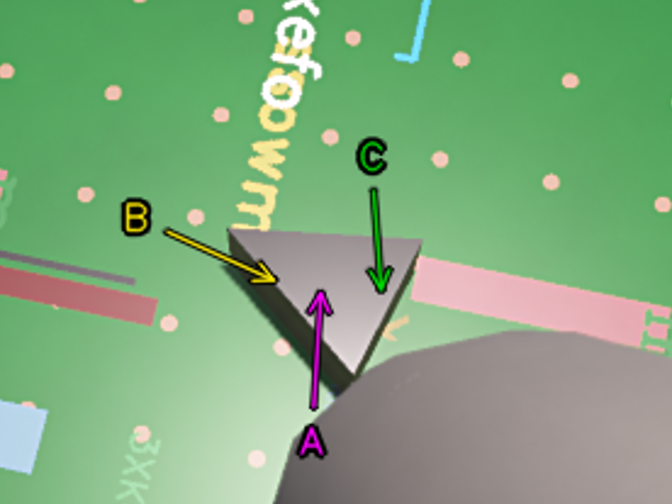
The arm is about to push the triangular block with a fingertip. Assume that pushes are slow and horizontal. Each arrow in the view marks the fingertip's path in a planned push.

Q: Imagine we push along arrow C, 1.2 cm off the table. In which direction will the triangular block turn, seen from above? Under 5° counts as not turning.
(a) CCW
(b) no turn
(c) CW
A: c
